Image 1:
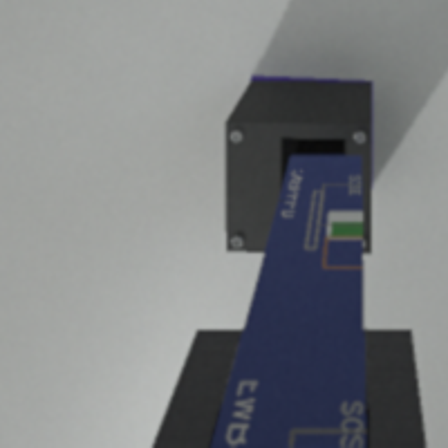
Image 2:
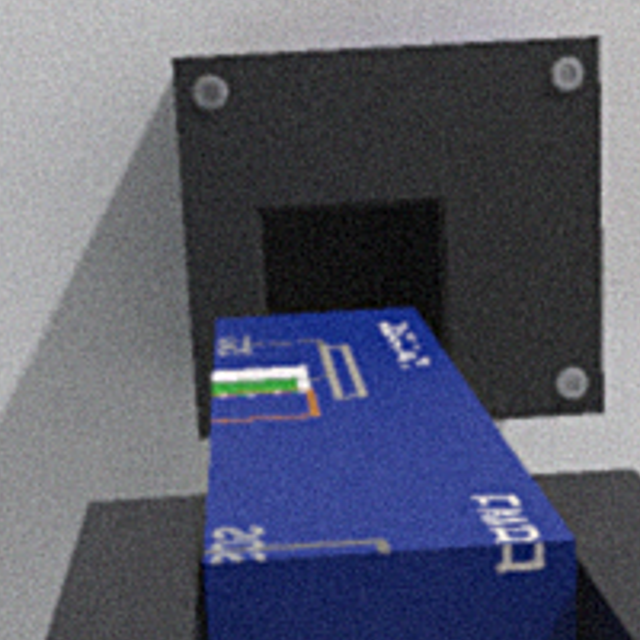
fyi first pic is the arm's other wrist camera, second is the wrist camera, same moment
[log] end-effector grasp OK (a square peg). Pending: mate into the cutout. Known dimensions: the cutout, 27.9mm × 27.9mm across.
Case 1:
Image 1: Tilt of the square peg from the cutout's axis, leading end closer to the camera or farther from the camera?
farther
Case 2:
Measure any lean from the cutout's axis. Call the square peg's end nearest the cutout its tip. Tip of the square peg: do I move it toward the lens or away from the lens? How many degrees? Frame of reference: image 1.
Toward the lens, 2°
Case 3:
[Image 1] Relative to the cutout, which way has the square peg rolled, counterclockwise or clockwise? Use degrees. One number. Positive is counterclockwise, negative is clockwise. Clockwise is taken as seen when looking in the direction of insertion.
0
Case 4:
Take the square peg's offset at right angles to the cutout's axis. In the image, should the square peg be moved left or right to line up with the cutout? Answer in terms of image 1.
Left
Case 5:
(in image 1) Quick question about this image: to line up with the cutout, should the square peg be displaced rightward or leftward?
It should be displaced leftward.
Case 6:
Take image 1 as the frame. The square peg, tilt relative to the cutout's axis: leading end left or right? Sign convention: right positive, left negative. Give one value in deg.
-1
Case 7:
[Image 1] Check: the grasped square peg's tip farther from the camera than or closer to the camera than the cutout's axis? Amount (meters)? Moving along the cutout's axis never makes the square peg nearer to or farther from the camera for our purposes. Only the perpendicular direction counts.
closer, 0.0124 m
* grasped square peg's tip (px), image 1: (326, 190)
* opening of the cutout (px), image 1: (313, 170)
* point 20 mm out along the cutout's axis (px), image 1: (308, 195)
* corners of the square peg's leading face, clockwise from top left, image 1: (290, 155), (361, 155), (361, 226), (290, 226)
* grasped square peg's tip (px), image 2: (319, 410)
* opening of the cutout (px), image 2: (354, 298)
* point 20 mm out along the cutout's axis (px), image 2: (366, 312)
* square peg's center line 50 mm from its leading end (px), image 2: (343, 507)
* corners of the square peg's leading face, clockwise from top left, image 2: (216, 319), (413, 307), (419, 497), (229, 509)
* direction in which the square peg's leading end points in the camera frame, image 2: [-0.05, -0.27, 0.96]
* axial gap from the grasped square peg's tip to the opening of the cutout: 0.0356 m
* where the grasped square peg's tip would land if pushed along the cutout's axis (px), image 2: (304, 371)
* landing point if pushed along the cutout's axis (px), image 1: (332, 145)
